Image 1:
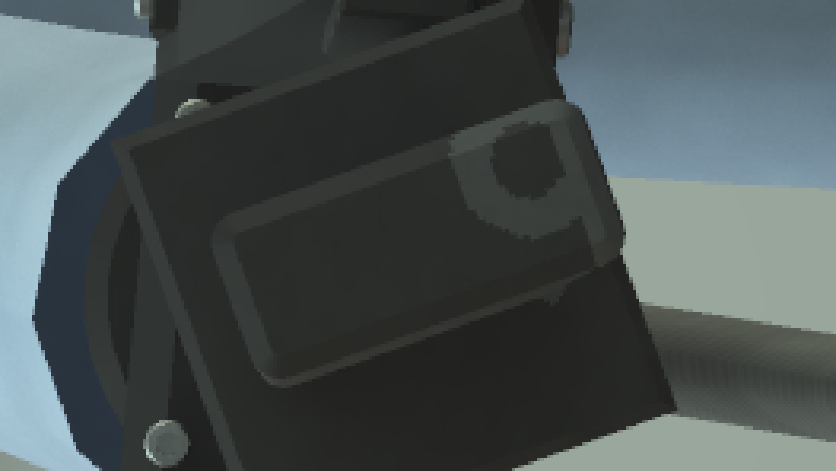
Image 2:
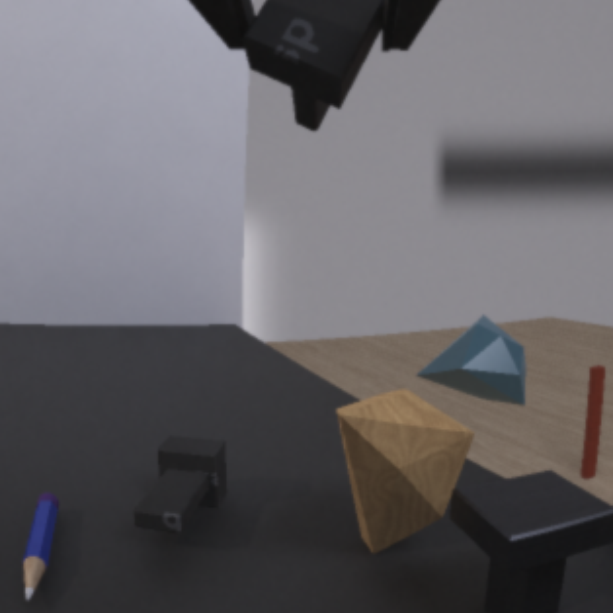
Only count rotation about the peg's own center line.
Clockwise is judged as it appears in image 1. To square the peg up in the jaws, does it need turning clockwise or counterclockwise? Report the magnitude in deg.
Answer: Clockwise, 25 degrees
